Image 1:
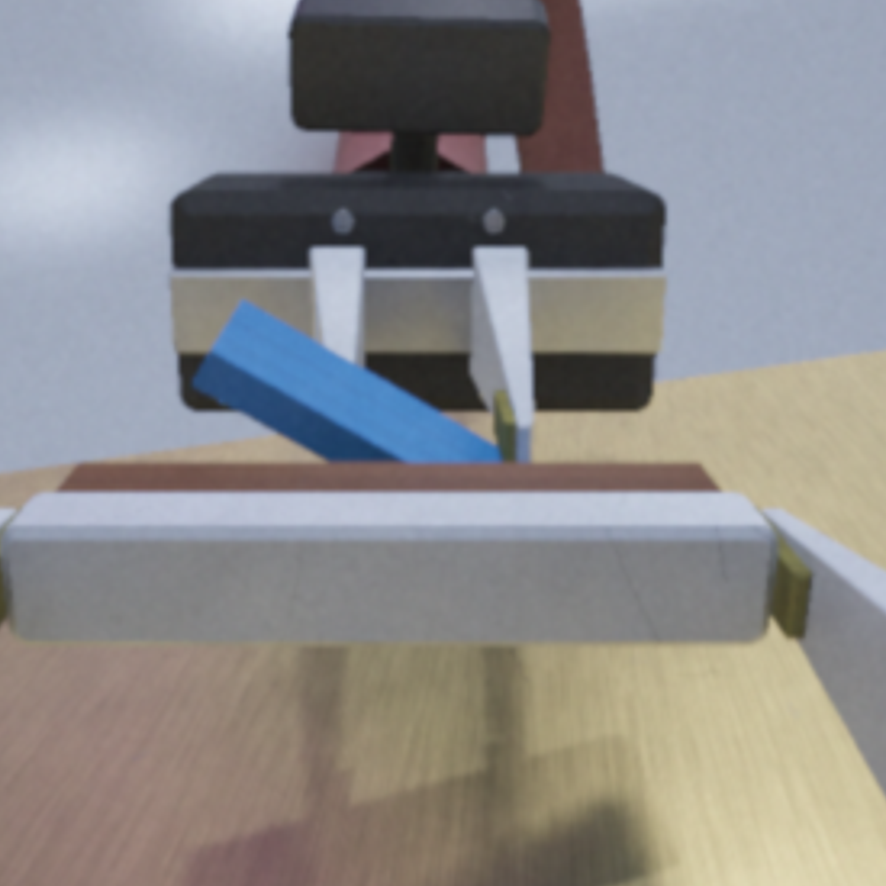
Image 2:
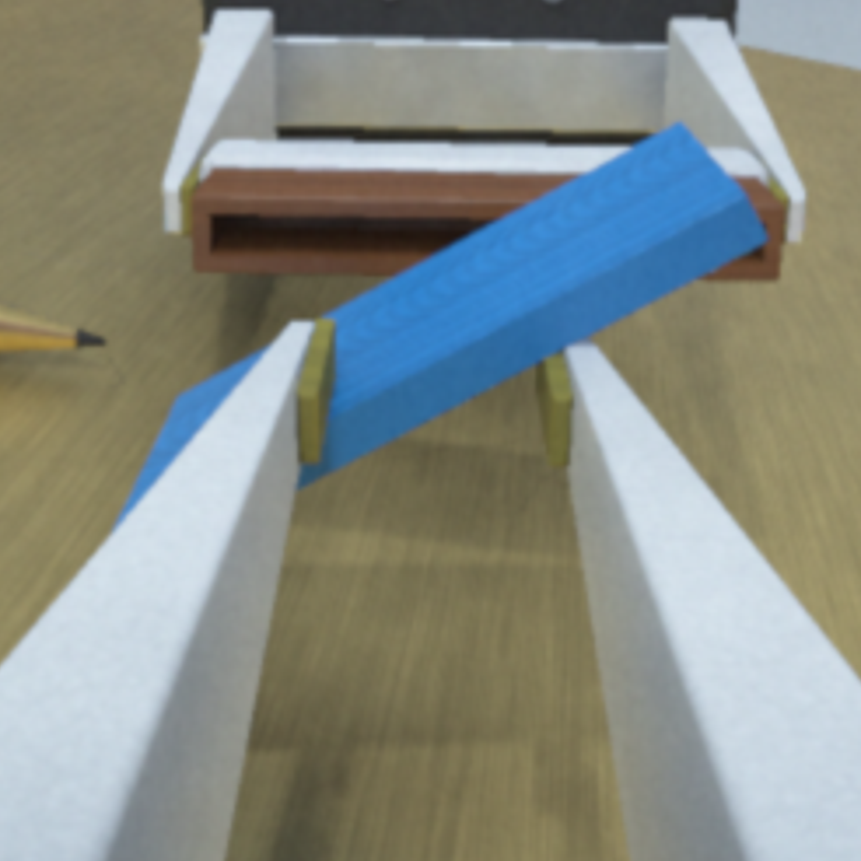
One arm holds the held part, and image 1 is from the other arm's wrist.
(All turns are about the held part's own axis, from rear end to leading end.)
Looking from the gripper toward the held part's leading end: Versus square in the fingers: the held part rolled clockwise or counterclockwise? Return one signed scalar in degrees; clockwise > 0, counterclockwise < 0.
-31
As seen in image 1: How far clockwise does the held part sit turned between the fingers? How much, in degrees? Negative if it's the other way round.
31
